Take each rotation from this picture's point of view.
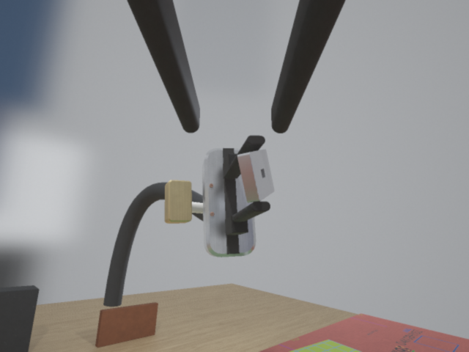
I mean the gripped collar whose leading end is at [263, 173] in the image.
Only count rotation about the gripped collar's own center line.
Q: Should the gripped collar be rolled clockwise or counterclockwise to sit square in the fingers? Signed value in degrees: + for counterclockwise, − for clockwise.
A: -20
